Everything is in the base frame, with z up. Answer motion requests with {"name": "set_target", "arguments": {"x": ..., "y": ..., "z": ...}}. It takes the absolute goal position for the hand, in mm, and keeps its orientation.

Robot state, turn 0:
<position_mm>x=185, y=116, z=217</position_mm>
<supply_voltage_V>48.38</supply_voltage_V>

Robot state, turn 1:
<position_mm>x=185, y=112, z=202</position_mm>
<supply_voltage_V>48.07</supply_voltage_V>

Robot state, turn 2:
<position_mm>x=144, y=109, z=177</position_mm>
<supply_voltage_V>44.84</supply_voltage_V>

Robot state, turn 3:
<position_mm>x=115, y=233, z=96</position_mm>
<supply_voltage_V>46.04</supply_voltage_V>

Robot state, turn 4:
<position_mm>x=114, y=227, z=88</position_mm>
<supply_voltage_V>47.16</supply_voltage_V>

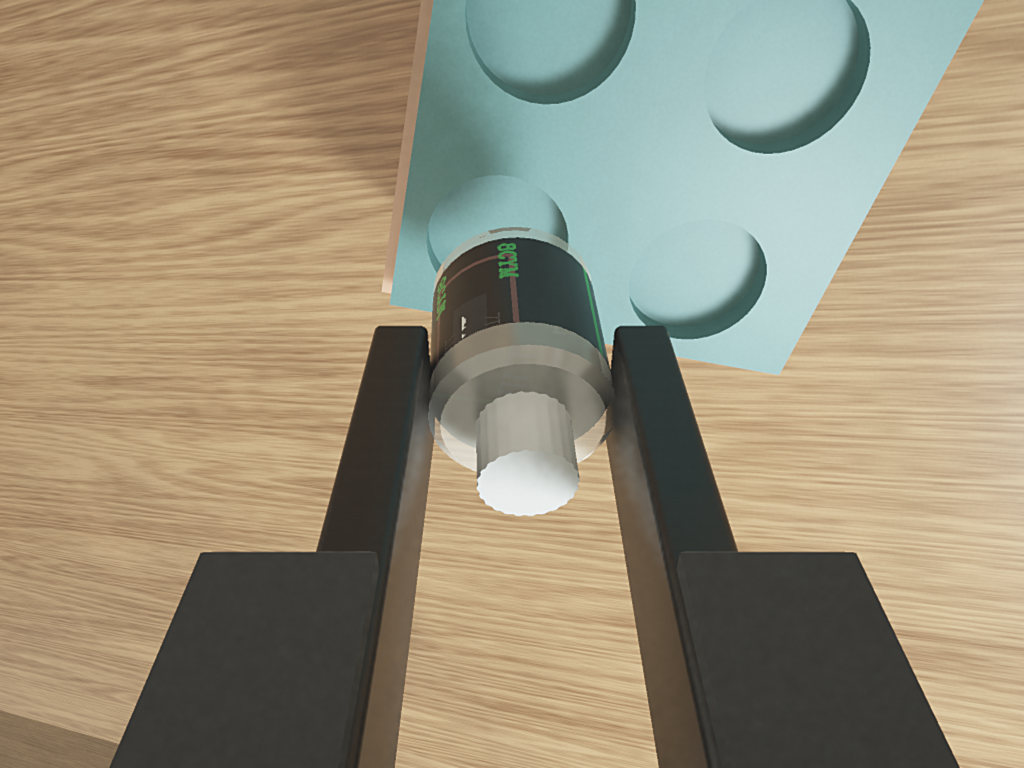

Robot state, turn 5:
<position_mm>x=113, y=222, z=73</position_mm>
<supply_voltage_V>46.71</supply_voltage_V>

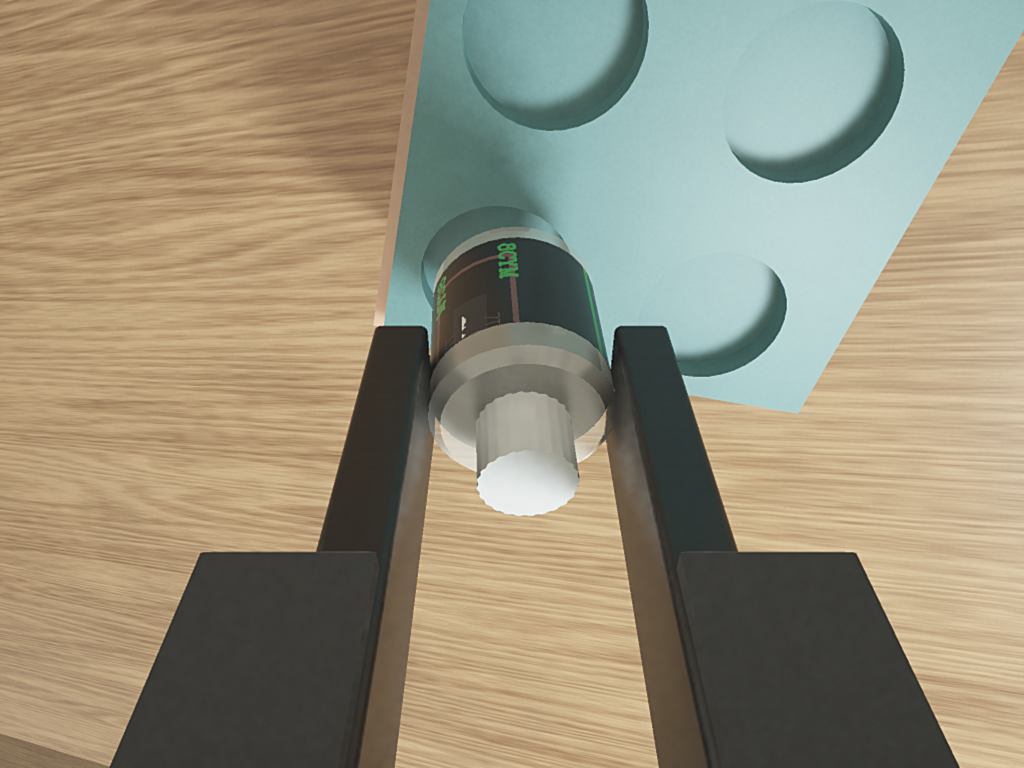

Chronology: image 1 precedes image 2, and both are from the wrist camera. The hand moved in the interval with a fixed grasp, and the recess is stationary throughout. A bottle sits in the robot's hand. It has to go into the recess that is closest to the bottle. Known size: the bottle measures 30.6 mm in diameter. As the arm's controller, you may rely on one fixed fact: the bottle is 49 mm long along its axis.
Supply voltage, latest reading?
46.71 V
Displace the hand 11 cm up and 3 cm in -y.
{"name": "set_target", "arguments": {"x": 113, "y": 192, "z": 183}}
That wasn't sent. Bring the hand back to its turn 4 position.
{"name": "set_target", "arguments": {"x": 114, "y": 227, "z": 88}}
